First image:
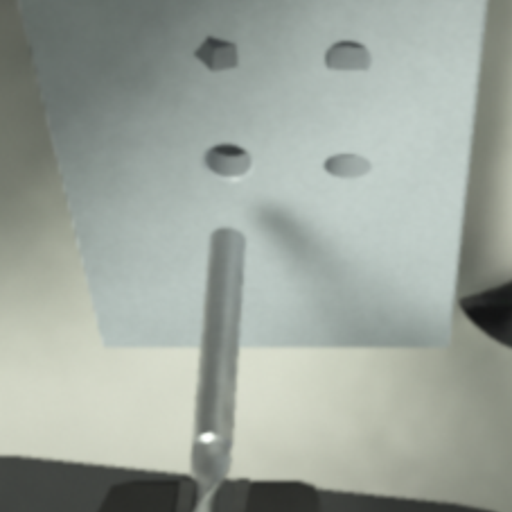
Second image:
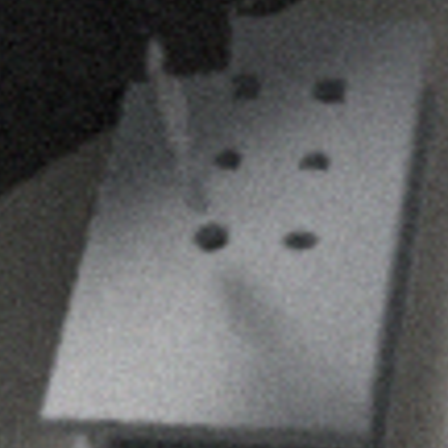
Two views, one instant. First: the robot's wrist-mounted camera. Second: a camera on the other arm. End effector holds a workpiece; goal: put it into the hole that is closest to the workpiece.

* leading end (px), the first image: x=227, y=237
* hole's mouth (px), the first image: x=228, y=163
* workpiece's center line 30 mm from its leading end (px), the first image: x=209, y=480
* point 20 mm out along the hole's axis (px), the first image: x=218, y=306
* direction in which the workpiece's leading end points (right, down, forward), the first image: [-0.09, -0.80, 0.59]
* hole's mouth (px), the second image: x=211, y=237
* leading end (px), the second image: x=199, y=205
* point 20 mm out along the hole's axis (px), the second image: x=186, y=139
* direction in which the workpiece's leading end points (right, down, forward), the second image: [0.03, 0.54, 0.84]
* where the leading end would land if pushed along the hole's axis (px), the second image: x=210, y=247
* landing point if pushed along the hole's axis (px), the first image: x=232, y=176
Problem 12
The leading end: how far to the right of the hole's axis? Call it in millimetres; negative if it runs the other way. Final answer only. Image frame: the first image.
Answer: 0
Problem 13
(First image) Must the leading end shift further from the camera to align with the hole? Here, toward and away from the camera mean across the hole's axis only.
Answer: no
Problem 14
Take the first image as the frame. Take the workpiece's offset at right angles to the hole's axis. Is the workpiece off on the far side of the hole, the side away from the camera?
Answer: Yes
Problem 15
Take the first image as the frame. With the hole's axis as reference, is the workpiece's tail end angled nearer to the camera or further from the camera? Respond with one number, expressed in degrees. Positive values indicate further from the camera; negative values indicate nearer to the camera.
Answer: 0
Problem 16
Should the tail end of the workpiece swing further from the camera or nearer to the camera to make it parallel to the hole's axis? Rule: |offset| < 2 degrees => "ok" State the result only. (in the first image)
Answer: ok
